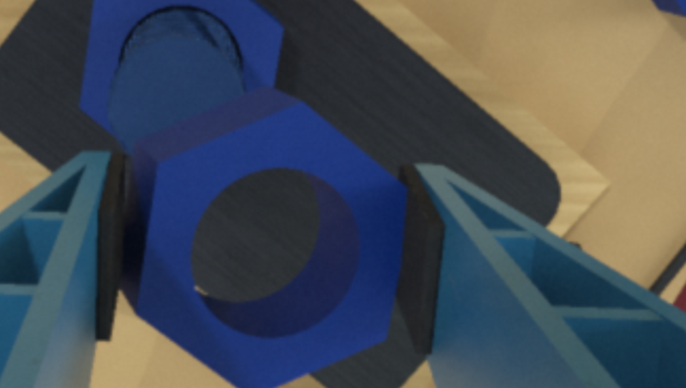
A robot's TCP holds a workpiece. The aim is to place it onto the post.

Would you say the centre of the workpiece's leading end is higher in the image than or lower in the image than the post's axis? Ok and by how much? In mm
11 mm lower

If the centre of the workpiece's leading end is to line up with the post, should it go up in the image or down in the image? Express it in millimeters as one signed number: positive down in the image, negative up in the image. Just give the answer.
-11

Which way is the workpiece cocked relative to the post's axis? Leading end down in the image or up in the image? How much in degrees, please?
1° down
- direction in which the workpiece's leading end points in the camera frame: [-0.19, -0.27, 0.94]
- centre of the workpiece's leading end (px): x=242, y=224
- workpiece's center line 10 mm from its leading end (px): x=266, y=245

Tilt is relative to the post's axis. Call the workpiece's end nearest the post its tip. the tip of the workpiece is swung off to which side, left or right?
left
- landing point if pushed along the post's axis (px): x=239, y=199
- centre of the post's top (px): x=176, y=105

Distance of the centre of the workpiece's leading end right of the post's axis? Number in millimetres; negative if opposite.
7

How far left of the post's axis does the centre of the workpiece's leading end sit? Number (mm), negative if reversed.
-7
